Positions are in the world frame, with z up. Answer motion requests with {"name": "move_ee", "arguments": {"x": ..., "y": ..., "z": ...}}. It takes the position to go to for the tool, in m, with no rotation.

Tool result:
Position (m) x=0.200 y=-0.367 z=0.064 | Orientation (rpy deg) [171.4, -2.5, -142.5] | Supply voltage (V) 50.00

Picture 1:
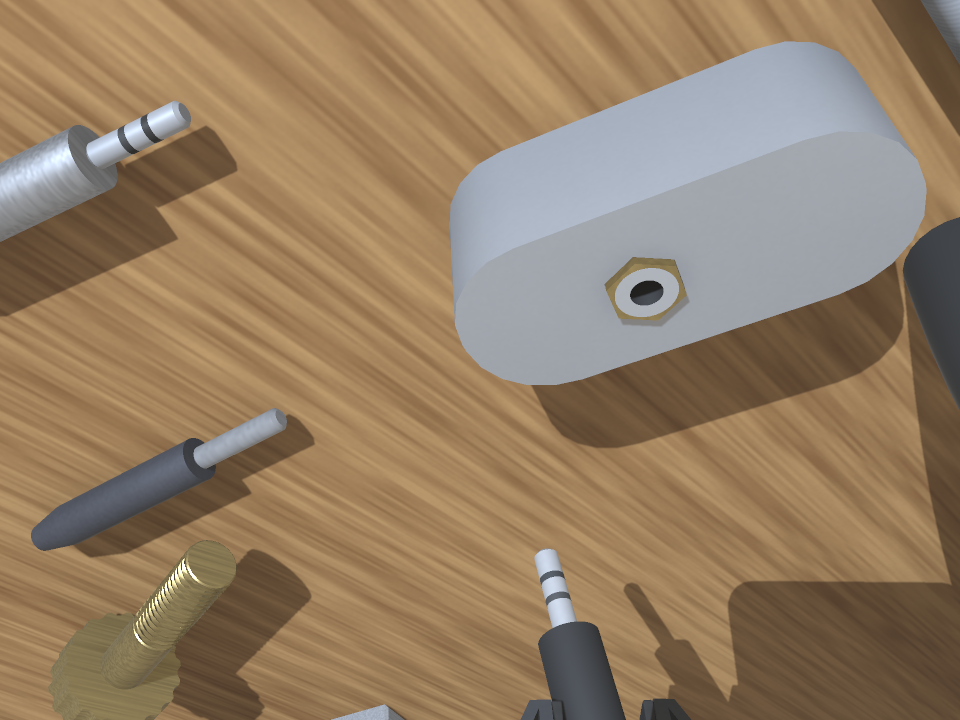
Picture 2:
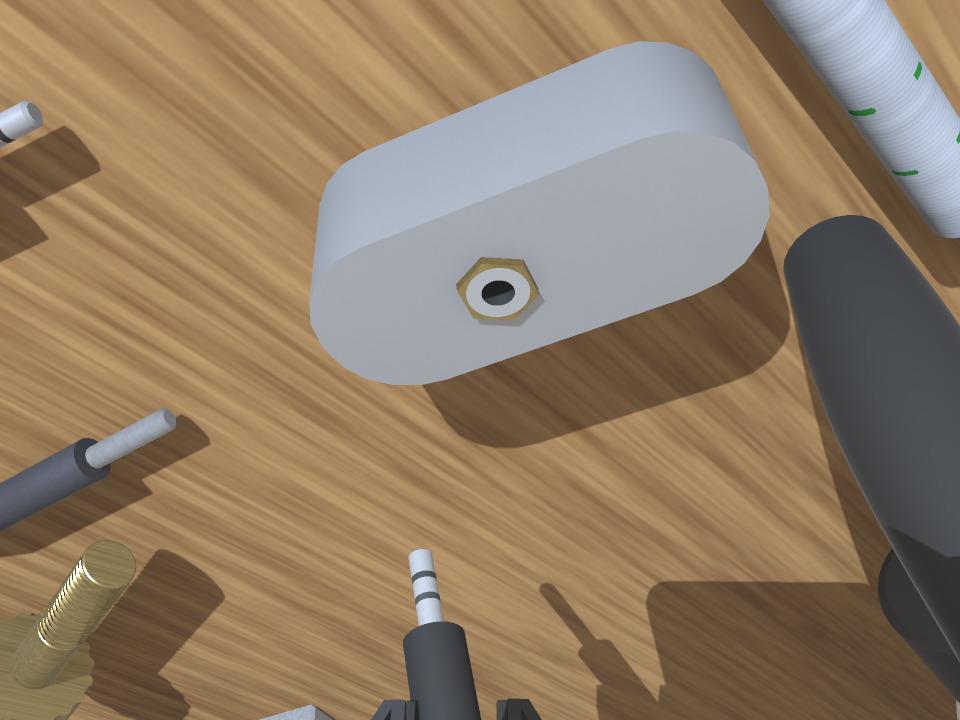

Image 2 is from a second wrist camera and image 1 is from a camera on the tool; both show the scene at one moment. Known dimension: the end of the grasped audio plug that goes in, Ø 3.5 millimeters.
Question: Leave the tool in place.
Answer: {"name": "move_ee", "arguments": {"x": 0.200, "y": -0.367, "z": 0.064}}
